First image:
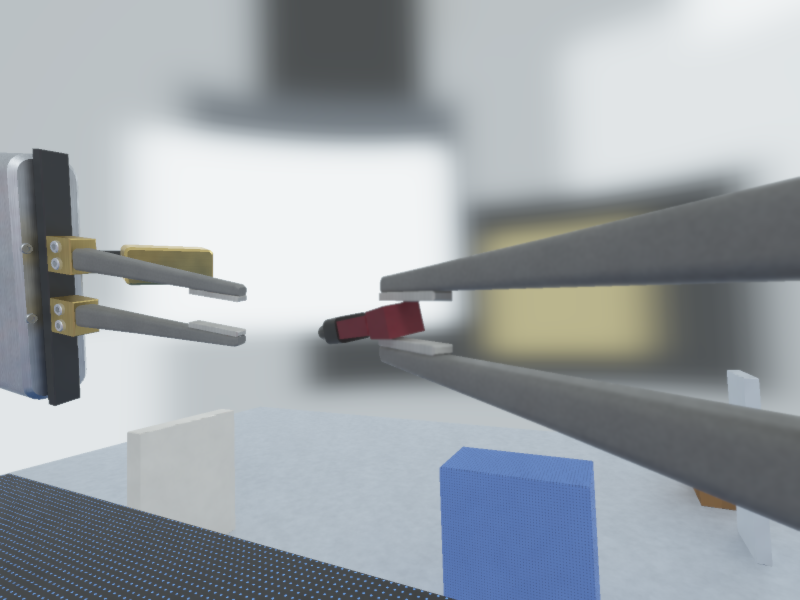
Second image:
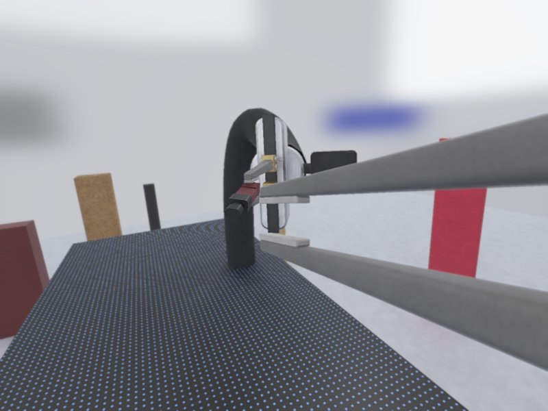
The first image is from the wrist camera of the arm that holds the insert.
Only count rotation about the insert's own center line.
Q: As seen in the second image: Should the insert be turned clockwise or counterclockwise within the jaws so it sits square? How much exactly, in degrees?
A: Counterclockwise, 9 deg
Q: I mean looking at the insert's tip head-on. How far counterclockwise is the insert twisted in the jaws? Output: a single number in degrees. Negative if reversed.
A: -9
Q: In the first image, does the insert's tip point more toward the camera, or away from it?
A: Away
